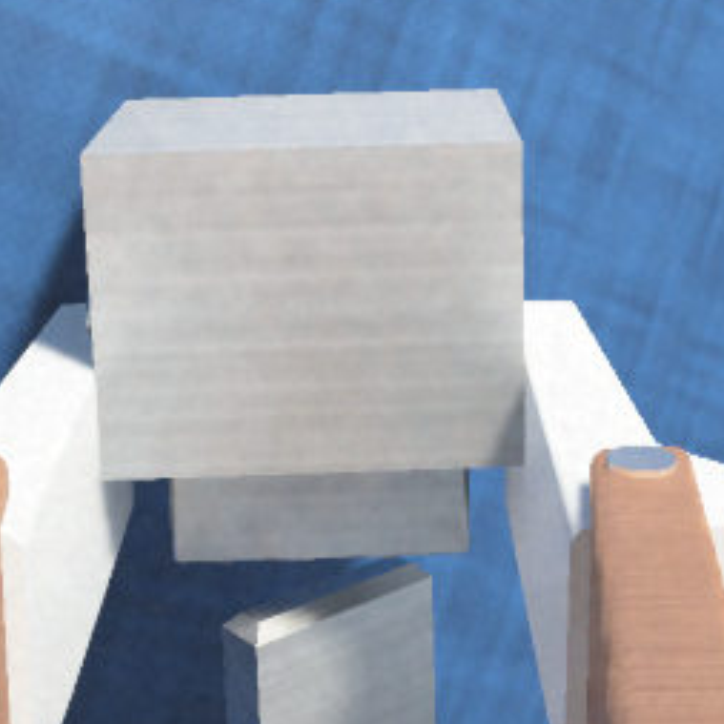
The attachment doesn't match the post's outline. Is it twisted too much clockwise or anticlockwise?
clockwise
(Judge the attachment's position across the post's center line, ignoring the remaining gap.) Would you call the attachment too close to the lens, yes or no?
Yes
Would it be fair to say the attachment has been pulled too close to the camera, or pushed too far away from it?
pulled
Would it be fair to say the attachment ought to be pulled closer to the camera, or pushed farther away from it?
pushed
